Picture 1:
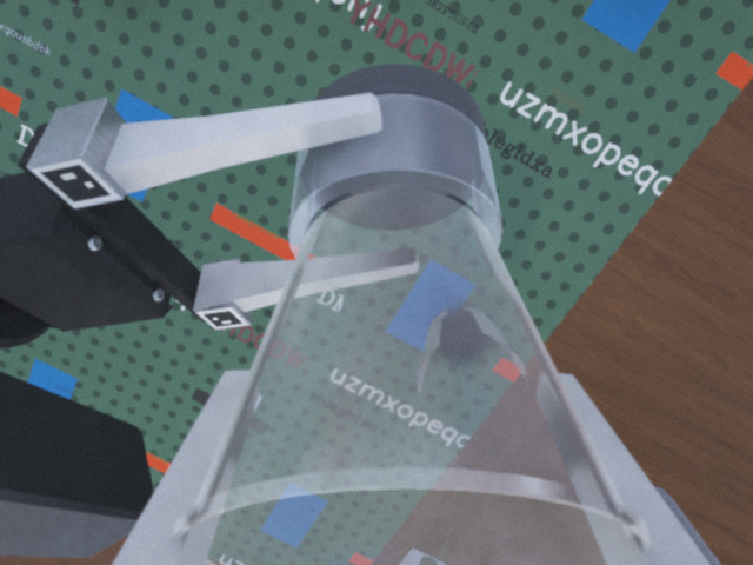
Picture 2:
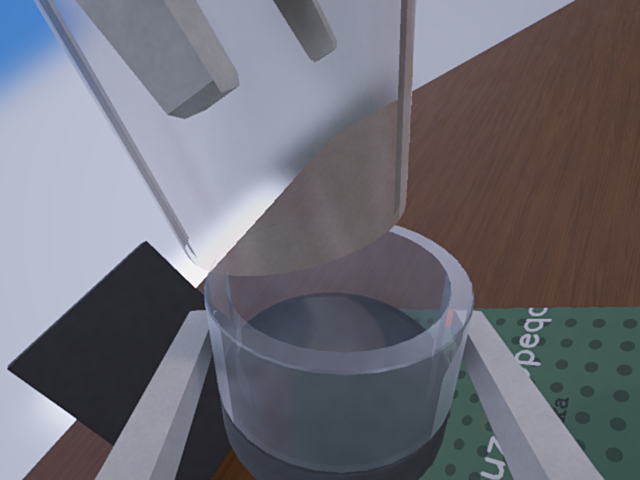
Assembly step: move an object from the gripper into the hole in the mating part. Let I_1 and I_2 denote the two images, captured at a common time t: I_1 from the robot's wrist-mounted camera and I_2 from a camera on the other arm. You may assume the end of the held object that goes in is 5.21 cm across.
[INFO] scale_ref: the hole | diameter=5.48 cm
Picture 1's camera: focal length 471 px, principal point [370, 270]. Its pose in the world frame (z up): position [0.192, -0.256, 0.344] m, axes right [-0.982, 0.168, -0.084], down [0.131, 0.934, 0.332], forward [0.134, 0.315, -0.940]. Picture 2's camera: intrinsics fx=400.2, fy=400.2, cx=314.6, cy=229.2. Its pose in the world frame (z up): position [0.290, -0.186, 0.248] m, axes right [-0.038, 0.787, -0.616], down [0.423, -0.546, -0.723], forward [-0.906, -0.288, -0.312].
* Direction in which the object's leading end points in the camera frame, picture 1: [0.02, -0.72, 0.70]
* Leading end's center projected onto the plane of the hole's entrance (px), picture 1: [395, 223]
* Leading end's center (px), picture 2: [294, 214]

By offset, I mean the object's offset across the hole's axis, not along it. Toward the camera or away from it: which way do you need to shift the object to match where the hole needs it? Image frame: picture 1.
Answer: Away

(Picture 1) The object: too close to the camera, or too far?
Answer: Too close
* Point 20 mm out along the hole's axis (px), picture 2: [339, 198]
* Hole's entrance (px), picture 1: [394, 245]
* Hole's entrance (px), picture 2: [337, 271]
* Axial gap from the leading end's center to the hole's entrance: 14.8 mm
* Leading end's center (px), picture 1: [396, 266]

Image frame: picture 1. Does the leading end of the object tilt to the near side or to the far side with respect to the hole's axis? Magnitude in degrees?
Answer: 12° to the far side
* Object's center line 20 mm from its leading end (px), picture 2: [273, 131]
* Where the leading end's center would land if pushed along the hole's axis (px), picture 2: [295, 267]
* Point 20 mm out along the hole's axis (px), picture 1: [395, 302]
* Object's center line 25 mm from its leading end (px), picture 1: [398, 342]
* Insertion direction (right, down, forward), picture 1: [0.01, -0.84, 0.54]

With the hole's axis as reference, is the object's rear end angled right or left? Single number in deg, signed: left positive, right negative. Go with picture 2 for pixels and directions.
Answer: 11

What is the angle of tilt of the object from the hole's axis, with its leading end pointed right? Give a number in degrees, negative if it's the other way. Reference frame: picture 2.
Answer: 11
